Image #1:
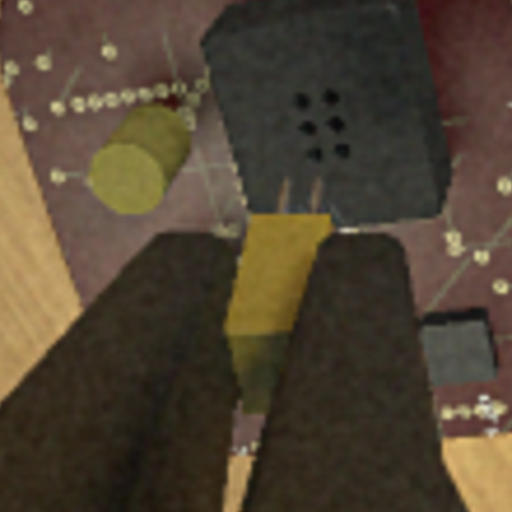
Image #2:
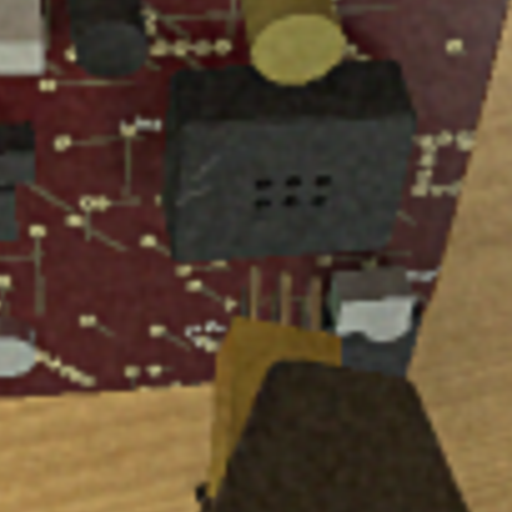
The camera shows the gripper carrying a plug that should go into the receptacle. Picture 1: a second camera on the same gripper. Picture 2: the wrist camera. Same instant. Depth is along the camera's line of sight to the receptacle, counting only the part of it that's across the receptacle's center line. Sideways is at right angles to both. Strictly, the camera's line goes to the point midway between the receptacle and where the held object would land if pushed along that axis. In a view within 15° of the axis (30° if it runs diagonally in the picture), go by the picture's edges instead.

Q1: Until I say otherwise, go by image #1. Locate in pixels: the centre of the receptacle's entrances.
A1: [322, 127]

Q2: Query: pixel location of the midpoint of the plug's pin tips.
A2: [306, 209]

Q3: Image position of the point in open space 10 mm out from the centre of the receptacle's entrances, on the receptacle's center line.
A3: [296, 179]

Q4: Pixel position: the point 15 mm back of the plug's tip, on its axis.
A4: [281, 337]

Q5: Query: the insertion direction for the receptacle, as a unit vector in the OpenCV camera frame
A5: [0.08, -0.46, 0.89]

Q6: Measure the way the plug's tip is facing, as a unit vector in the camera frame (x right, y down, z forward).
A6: [0.00, -0.61, 0.79]

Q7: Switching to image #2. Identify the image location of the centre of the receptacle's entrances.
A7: [291, 192]

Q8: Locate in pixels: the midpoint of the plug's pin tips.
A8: [279, 285]

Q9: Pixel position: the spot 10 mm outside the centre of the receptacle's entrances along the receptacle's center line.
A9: [312, 282]

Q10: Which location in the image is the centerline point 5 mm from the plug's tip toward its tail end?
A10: [278, 335]

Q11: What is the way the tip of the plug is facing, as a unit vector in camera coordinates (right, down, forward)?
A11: [0.01, -0.70, 0.71]

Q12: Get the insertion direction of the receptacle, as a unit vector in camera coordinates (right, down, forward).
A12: [-0.18, -0.67, 0.72]

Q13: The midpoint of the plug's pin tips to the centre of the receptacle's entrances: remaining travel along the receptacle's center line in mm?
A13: 9.9 mm

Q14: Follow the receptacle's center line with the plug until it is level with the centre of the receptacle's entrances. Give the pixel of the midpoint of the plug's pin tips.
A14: [260, 195]

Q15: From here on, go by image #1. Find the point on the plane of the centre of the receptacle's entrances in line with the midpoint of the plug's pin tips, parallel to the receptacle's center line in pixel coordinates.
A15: [331, 155]

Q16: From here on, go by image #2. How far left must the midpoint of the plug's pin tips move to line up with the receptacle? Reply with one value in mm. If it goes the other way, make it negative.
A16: -2.7

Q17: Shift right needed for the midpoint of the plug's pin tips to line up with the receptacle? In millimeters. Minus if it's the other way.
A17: 2.7

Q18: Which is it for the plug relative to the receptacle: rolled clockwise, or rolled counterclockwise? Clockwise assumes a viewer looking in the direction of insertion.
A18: Clockwise

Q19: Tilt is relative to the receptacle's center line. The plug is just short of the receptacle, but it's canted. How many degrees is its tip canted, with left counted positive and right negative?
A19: -11°

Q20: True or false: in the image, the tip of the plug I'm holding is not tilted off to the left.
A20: True
